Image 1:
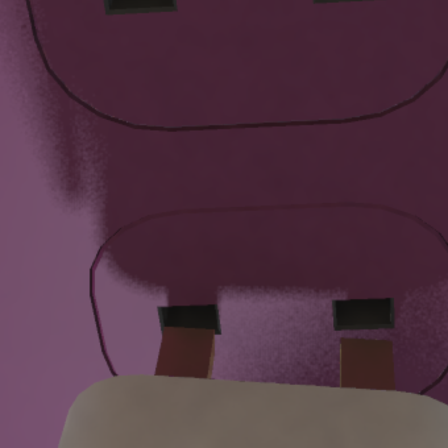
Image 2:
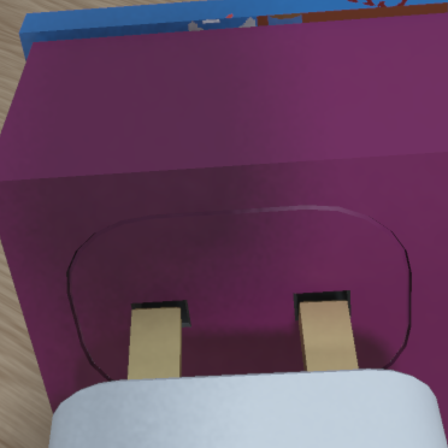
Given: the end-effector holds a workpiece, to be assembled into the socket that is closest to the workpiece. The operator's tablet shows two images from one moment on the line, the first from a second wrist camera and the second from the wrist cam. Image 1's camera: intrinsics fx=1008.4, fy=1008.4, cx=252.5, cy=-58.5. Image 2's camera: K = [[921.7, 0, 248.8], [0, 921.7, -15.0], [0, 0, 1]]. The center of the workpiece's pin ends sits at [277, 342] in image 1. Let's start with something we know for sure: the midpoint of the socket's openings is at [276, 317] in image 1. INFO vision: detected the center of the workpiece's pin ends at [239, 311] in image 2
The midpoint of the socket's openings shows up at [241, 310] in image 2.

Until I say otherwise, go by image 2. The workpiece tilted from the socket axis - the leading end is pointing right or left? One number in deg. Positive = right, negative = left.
-3
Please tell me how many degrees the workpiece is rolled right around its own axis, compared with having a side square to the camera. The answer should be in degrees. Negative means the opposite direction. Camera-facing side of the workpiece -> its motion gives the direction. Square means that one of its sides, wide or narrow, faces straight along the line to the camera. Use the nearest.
2
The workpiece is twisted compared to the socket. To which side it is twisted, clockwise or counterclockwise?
Clockwise
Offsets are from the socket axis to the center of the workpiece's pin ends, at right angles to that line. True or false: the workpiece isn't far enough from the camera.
True
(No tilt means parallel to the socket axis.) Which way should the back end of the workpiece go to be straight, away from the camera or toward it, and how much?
Toward the camera, 4 degrees.
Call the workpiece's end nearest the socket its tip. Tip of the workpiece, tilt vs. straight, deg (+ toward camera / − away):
4°
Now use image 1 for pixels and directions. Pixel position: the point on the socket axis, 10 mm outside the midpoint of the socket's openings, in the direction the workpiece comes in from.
[275, 385]
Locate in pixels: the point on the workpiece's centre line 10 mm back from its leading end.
[272, 408]
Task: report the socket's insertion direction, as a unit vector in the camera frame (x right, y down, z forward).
[0.03, -0.47, 0.88]
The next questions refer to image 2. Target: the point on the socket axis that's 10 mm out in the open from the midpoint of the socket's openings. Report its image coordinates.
[241, 374]
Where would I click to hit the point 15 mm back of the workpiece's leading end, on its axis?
[245, 418]
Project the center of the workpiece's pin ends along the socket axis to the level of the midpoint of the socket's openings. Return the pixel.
[240, 299]
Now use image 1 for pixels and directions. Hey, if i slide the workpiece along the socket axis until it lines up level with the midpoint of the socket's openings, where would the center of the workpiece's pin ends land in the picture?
[277, 329]
